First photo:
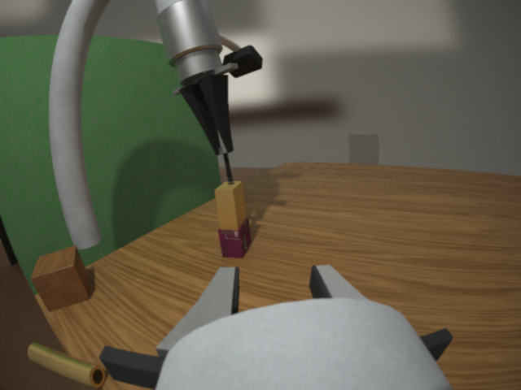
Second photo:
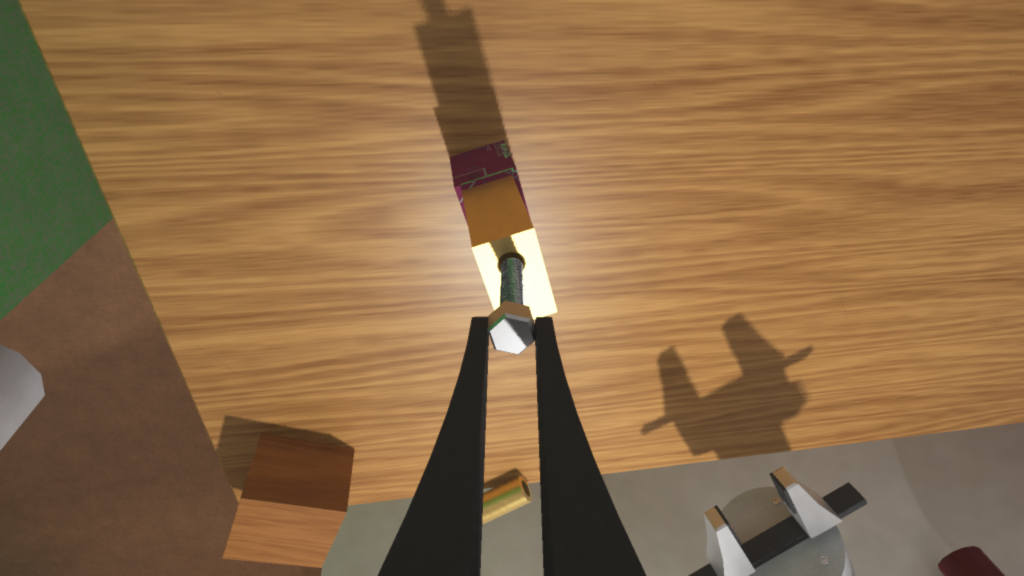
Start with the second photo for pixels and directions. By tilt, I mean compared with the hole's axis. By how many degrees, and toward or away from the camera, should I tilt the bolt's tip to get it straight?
7 degrees, toward the camera.

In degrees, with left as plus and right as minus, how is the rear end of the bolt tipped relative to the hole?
+7°

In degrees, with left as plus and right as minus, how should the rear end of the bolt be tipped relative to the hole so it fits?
-7°

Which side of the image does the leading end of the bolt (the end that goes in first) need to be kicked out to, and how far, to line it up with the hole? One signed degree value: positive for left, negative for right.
7°
